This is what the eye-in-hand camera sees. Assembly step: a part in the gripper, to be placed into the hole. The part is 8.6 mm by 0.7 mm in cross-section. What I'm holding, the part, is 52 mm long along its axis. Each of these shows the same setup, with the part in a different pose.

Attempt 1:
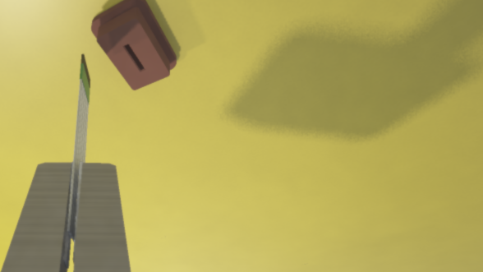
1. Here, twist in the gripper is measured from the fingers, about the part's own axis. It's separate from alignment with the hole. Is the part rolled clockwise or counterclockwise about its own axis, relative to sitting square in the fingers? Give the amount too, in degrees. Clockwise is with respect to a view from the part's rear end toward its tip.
9° counterclockwise
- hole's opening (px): [134, 58]

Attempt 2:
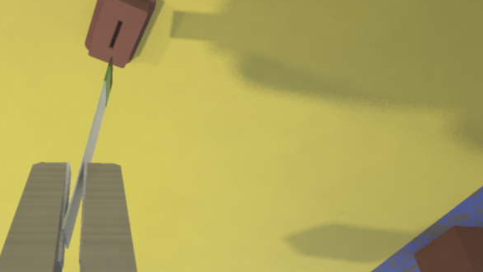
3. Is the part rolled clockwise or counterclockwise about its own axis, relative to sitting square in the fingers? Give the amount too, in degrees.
0°
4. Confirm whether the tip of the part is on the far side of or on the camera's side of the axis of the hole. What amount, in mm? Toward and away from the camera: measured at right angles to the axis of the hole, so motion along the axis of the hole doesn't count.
1.1 mm to the camera's side
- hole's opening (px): [115, 35]

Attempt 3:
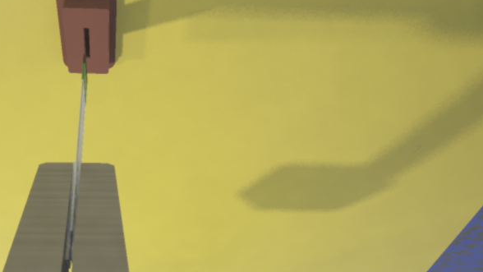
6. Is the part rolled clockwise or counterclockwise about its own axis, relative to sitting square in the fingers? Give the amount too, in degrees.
0°
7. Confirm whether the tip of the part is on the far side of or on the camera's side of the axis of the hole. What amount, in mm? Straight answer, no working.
0.0 mm
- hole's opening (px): [87, 43]

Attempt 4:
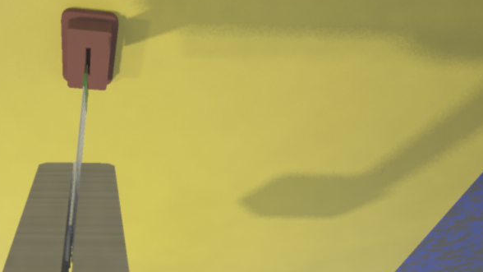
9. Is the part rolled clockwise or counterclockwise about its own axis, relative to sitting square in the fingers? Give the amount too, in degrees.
0°
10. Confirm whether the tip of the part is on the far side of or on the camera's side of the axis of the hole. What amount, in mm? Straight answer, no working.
2.7 mm to the camera's side
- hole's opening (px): [88, 62]

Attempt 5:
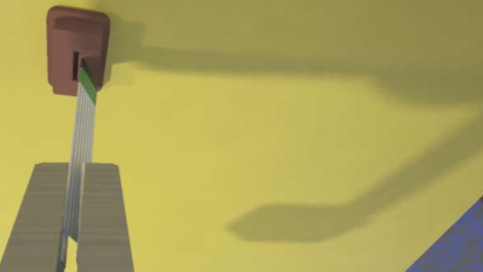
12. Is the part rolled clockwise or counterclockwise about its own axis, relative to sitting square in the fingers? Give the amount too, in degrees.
25° counterclockwise
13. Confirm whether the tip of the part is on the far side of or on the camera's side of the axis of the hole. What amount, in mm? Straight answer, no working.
0.3 mm to the far side
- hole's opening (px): [75, 67]

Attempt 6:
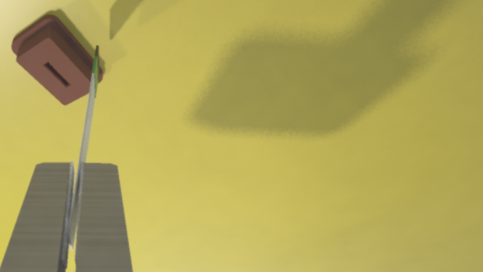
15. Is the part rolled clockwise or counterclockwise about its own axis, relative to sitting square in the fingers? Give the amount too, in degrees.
0°
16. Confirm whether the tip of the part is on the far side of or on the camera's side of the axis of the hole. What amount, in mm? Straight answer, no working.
8.6 mm to the camera's side
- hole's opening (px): [57, 75]
